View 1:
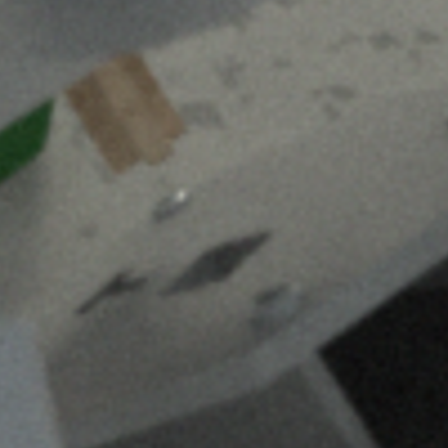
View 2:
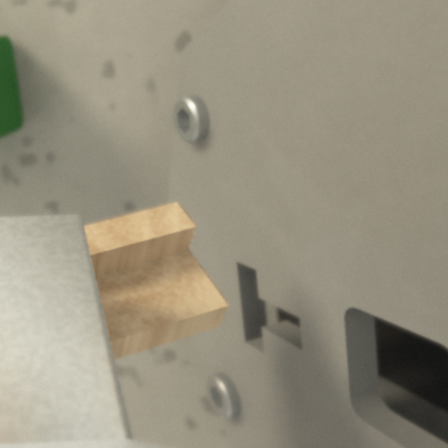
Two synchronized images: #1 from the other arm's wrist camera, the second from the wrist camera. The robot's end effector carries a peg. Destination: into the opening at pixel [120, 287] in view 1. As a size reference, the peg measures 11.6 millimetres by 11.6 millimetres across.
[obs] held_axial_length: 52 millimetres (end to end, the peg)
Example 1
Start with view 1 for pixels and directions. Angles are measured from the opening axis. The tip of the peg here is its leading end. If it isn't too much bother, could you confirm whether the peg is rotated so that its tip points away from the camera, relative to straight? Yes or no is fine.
Yes
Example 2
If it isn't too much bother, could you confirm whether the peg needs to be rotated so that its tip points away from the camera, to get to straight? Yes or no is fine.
No
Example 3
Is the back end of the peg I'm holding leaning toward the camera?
Yes.
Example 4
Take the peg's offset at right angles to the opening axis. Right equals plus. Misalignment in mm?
13.9 mm
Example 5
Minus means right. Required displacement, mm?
13.9 mm
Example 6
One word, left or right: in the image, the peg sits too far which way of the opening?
right
